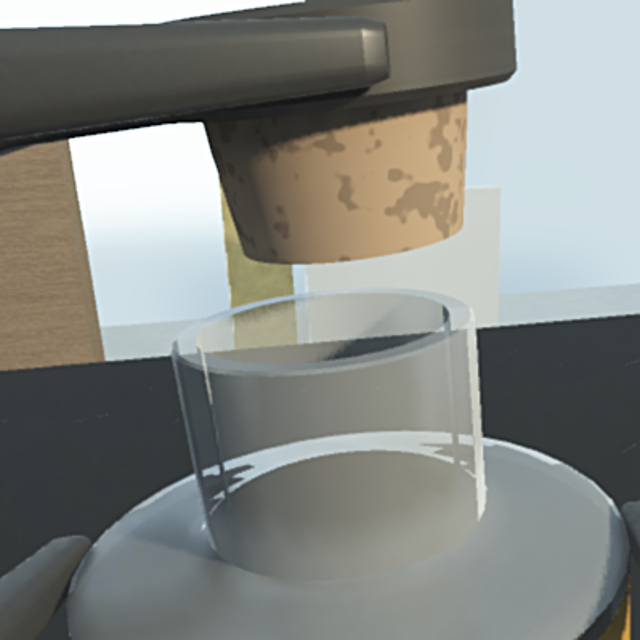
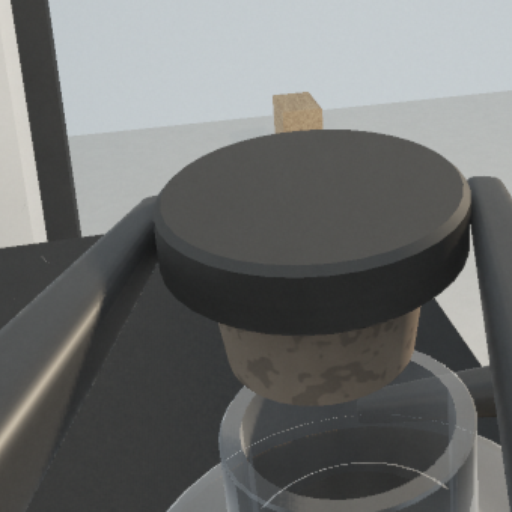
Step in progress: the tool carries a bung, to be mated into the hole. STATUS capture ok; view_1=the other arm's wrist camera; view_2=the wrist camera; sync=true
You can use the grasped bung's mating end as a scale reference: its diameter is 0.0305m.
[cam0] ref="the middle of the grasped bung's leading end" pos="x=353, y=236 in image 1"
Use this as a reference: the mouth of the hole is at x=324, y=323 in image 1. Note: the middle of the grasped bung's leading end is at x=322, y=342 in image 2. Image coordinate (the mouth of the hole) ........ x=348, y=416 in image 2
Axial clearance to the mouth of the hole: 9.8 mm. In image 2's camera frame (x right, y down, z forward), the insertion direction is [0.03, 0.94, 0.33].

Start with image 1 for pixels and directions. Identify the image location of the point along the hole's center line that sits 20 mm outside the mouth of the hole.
x=302, y=156

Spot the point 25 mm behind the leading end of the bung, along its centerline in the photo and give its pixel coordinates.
x=322, y=14

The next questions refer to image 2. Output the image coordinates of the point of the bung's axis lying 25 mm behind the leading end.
x=314, y=189

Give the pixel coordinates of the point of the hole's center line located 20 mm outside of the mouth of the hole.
x=340, y=297

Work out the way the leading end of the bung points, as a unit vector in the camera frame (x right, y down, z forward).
[0.01, 0.94, 0.35]

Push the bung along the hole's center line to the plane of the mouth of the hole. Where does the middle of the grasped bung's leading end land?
x=326, y=397

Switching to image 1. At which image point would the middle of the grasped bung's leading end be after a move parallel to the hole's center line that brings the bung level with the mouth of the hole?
x=361, y=313

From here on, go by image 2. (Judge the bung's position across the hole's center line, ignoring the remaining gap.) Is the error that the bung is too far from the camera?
Yes

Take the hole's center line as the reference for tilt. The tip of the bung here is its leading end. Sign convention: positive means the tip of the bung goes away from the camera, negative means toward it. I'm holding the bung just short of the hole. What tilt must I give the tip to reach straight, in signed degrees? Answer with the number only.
-2

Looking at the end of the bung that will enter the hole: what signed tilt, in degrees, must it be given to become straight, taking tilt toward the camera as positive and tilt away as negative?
2°
